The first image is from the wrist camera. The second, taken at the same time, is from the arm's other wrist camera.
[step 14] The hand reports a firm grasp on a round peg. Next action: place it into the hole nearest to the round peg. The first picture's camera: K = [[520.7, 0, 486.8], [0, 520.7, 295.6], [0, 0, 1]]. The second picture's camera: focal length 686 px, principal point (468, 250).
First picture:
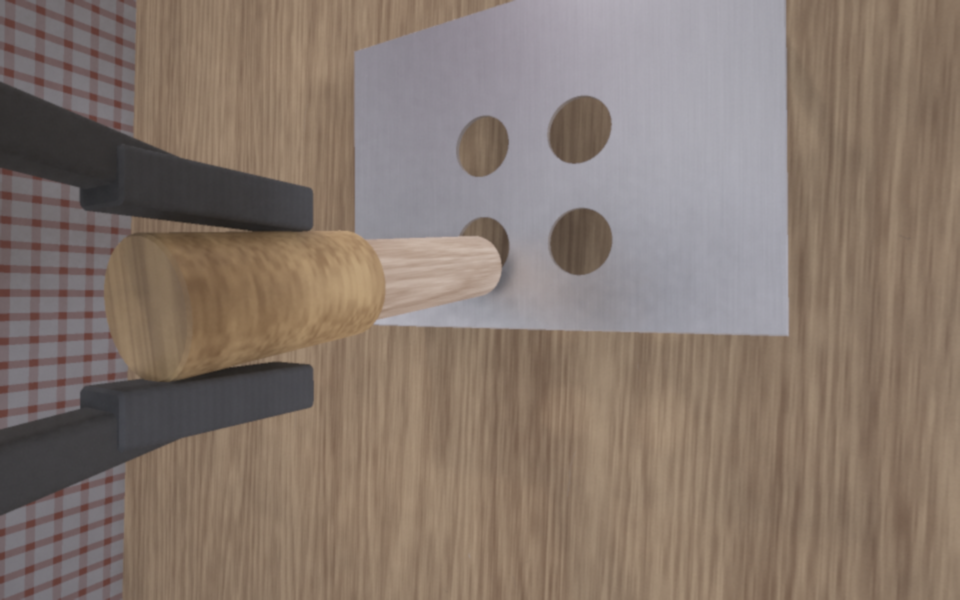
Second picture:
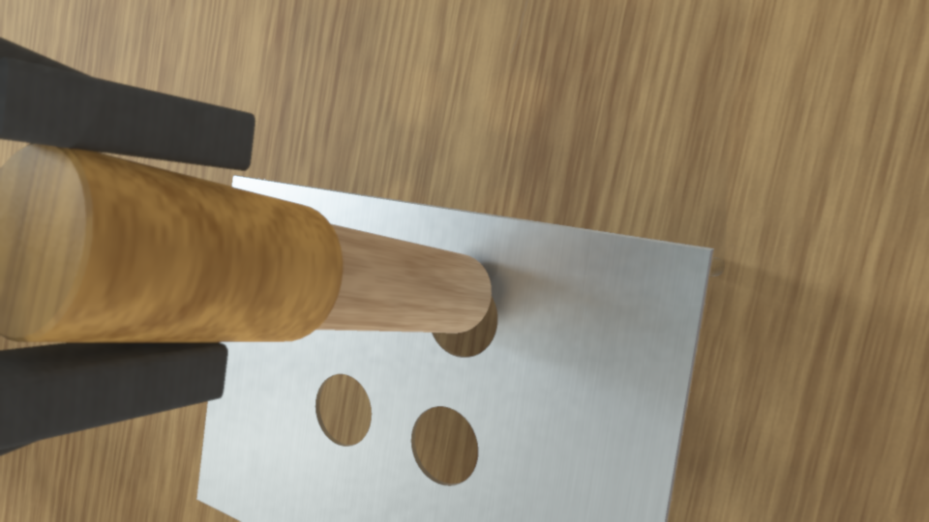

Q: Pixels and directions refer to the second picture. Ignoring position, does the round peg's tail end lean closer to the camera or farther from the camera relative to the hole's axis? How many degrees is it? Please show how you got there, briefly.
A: Tip at (458, 293)
50 mm back along its center line: (324, 276)
If it were straight, that would be at (319, 308)
The difference has a component of 6.9 px closer to the camera
At about 4.22 px/mm, that's 6.9 / 4.22 = 1.6 mm
Its tail end leans asin(1.6 / 50) = 2° that way, so its tip points farther from the camera
Answer: Closer, 2 degrees

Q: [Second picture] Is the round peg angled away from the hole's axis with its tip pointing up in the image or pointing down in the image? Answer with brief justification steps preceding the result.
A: Tip at (458, 293)
50 mm back along its center line: (324, 276)
If it were straight, that would be at (319, 308)
The difference has a component of 30.6 px up in the image
At about 5.5 px/mm, that's 30.6 / 5.5 = 5.6 mm
Its tail end leans asin(5.6 / 50) = 6° that way, so its tip points down in the image
Answer: Down

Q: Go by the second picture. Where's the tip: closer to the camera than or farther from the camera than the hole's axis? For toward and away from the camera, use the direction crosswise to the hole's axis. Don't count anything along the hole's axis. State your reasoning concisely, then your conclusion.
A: The second picture: tip at (458, 293), hole at (462, 317)
The first picture: tip at (477, 266), hole at (482, 247)
Let g be the gap along the axis, d the offset away from the second picture's camera, and s the offset downward in the second picture
s ≈ -6.0 mm
In the second picture it looks -0.1 mm out along the axis: 0.51 g + 0.86 d + 0.03 s = -0.1
In the first picture it looks 0.7 mm out along the axis: 0.51 g - 0.75 d + 0.42 s = 0.7
Solving: g = 3.4 mm, d = -2.0 mm
Answer: Closer

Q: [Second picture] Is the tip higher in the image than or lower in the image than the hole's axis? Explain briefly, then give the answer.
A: Tip at (458, 293), hole at (462, 317)
Gap along the axis ≈ 3.5 mm
Pushed straight in, it lands at (465, 292)
Its miss has a component of 24.2 px up in the image
Scale that way ≈ 4.01 px/mm
Offset = 24.2 / 4.01 = 6.0 mm
Answer: Higher

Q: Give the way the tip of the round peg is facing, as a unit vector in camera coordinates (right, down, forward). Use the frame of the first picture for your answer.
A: [0.48, -0.12, 0.87]

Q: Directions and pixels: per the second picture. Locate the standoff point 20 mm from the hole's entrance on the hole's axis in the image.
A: (417, 325)

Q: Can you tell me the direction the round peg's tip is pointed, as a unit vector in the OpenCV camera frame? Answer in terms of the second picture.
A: [0.48, 0.12, 0.87]

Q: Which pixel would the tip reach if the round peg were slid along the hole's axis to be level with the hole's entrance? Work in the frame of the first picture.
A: (482, 266)

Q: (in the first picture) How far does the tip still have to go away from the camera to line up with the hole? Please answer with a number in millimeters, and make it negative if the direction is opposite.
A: 1.0
